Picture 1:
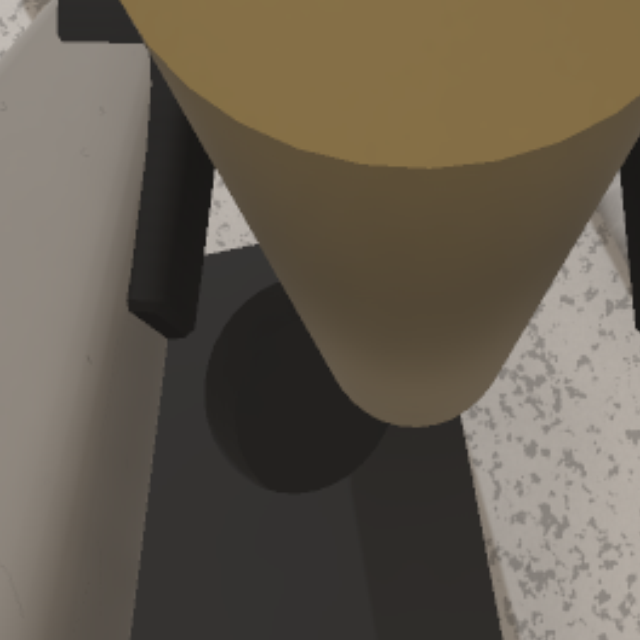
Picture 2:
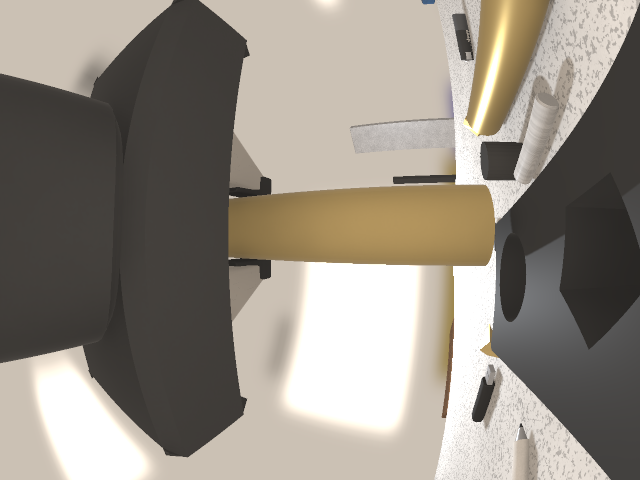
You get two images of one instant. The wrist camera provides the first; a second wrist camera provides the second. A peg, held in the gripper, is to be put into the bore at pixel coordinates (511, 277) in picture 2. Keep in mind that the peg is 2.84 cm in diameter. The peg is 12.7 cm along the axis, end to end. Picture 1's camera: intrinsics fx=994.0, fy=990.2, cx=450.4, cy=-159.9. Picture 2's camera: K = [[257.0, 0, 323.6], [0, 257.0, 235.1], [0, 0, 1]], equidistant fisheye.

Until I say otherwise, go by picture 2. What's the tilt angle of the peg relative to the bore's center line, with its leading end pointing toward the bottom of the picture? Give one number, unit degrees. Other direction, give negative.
0
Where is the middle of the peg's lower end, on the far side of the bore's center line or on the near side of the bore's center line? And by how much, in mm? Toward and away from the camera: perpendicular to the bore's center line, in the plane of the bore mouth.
6.0 mm to the far side
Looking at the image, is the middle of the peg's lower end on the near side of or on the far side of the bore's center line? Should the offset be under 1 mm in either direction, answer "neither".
Far side
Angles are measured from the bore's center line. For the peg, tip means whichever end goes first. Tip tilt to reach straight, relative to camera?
2° toward the camera.
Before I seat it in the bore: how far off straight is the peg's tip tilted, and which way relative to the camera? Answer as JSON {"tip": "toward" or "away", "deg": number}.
{"tip": "away", "deg": 2}
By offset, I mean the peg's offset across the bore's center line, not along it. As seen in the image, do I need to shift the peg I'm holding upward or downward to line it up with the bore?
downward
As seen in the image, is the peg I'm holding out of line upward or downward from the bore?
upward
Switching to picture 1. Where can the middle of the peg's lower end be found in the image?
(416, 317)
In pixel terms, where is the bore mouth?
(302, 378)
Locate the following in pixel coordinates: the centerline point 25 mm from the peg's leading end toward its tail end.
(417, 286)
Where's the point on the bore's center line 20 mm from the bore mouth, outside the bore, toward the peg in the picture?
(289, 357)
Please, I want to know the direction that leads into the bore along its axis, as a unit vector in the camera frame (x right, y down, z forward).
[-0.03, 0.59, 0.81]
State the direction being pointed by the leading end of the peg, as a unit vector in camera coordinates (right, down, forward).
[-0.03, 0.56, 0.83]
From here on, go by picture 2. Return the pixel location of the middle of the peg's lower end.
(484, 225)
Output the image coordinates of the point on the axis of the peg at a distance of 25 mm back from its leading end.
(416, 225)
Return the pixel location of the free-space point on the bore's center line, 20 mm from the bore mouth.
(455, 277)
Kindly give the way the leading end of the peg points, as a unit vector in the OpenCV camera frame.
[0.93, 0.00, -0.37]
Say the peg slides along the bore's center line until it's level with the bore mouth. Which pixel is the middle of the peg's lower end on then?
(506, 225)
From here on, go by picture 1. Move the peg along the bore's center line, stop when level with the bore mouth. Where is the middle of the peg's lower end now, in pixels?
(416, 328)
